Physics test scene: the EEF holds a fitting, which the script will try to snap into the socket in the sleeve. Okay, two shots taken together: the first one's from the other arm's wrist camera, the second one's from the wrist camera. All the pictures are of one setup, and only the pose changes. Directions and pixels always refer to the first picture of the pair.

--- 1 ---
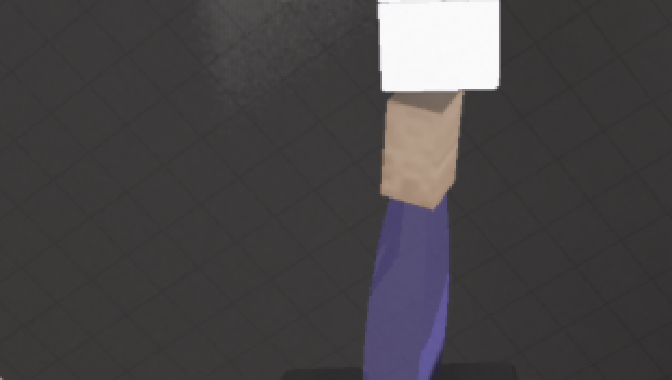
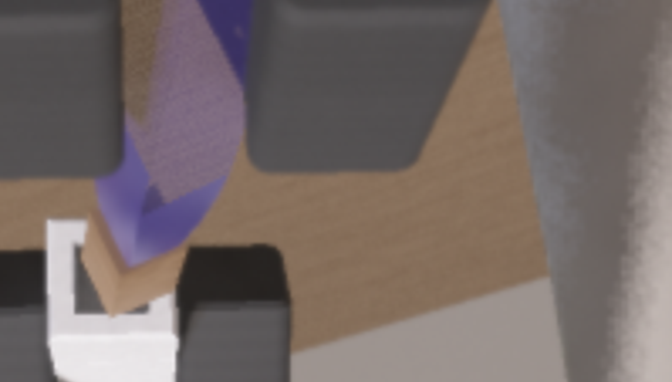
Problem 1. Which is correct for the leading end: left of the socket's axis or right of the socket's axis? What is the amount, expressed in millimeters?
1.2 mm left
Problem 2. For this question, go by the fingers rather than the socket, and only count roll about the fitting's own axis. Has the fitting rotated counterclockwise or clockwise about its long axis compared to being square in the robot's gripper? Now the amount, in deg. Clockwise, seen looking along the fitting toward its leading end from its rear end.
24° counterclockwise
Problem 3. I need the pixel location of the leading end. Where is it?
[425, 94]
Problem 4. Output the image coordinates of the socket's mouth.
[438, 67]

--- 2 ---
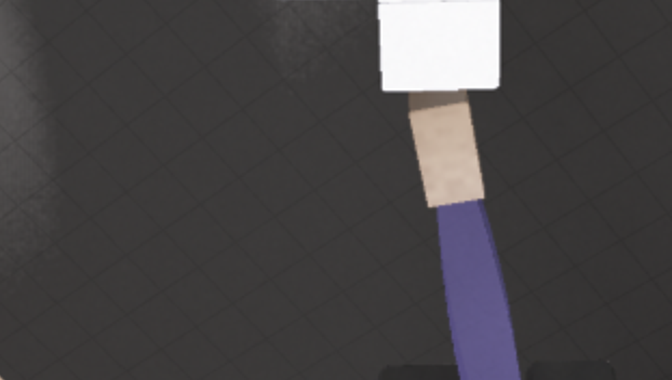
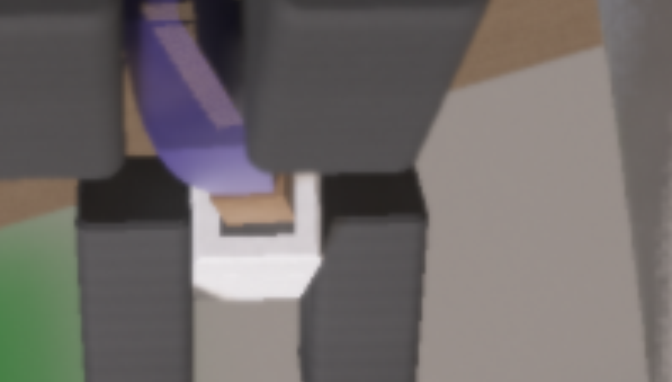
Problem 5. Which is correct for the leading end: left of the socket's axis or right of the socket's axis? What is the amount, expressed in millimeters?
0.2 mm left
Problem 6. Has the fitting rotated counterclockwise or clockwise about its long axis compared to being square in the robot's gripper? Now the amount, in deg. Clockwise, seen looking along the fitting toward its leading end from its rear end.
0°
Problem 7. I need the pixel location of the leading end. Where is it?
[436, 93]
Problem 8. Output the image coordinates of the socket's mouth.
[438, 67]

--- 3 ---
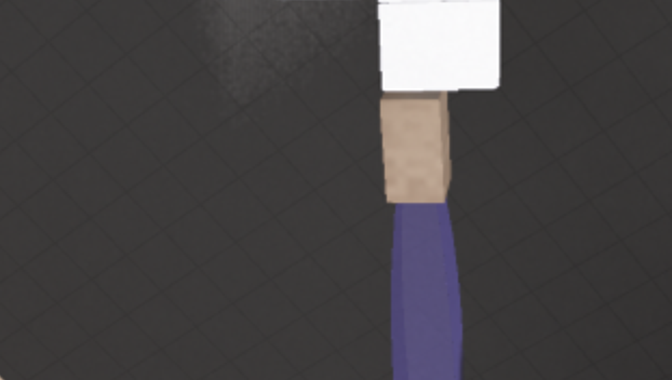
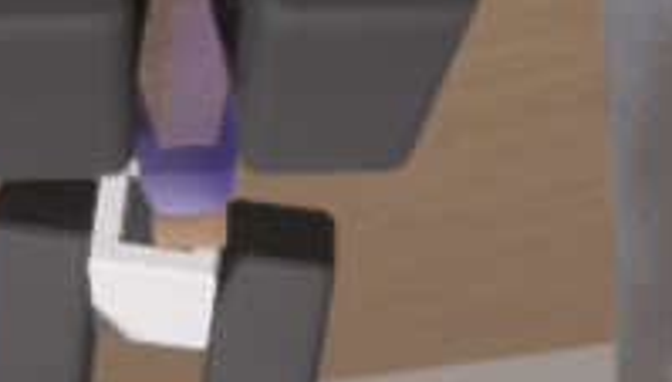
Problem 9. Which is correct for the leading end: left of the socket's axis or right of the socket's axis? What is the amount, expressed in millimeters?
2.2 mm left
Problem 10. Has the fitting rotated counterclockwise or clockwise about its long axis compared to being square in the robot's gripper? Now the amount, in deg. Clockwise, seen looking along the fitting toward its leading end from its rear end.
0°
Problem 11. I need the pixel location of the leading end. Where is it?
[413, 88]
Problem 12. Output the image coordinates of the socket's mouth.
[438, 67]
